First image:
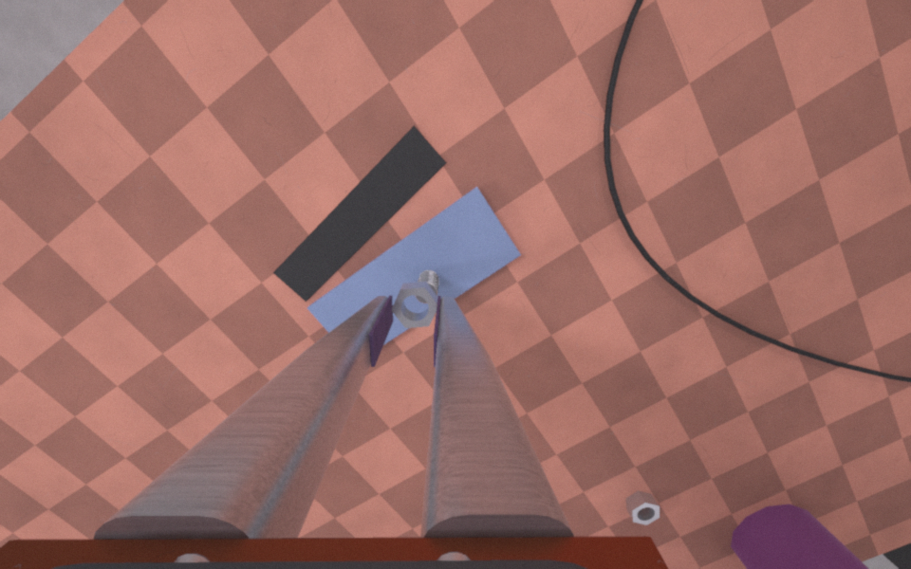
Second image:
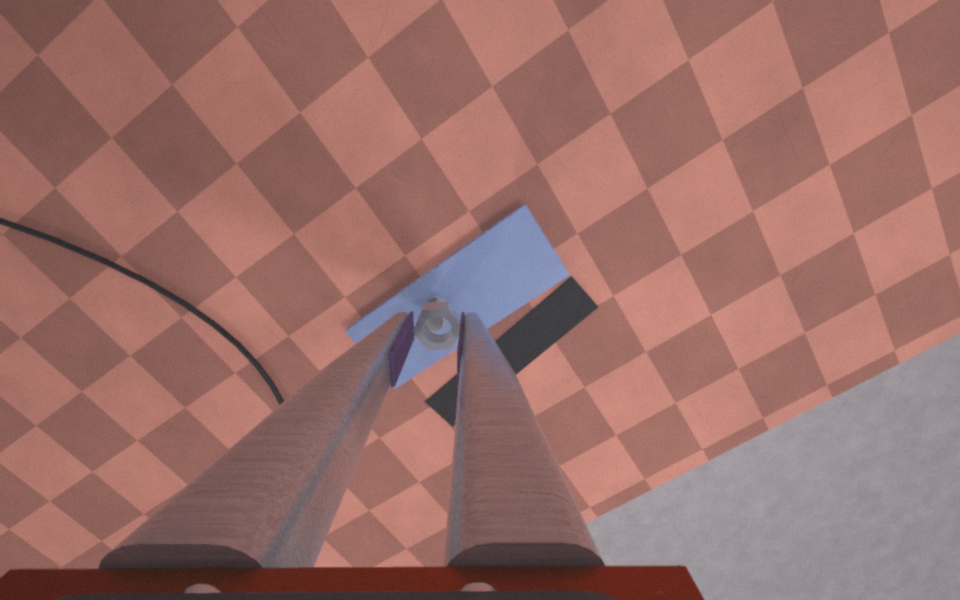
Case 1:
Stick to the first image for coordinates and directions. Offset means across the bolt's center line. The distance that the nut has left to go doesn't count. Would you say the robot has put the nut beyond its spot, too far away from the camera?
Yes
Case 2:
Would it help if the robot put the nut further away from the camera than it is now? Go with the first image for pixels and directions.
No
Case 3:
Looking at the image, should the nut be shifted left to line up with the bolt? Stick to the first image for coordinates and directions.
No
